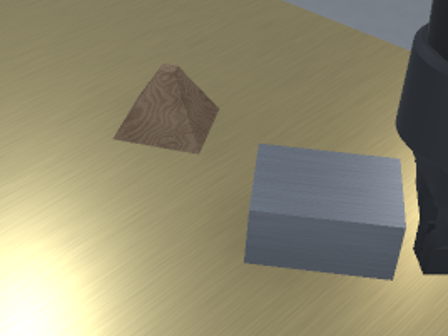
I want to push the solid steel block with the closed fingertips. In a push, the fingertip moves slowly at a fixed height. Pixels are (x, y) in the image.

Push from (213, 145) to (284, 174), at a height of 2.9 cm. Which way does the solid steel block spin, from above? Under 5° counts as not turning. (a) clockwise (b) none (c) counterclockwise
b
